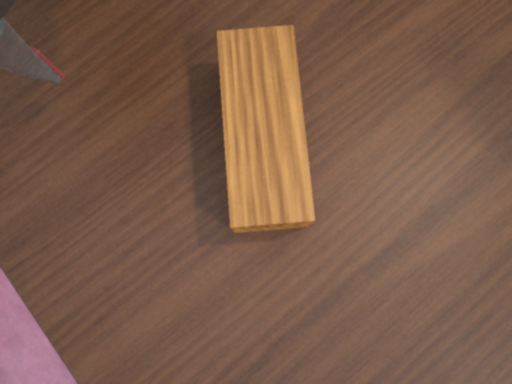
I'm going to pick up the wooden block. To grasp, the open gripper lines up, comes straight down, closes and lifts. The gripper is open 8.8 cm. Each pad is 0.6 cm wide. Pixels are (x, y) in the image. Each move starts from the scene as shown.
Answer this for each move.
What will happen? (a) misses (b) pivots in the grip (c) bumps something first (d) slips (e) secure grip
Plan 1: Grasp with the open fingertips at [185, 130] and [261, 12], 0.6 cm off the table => d
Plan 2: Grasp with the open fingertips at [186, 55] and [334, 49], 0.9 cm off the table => e
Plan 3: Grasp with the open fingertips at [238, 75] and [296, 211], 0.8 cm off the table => c
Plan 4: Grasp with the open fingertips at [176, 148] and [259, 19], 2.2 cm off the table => d
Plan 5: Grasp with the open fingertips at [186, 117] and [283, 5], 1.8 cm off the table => d
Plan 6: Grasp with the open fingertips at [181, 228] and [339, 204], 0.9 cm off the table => e
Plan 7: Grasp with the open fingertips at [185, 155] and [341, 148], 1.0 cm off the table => e
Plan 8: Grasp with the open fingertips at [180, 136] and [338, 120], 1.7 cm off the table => e
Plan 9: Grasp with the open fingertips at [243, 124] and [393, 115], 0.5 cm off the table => c
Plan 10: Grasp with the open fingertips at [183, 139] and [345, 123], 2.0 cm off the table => e
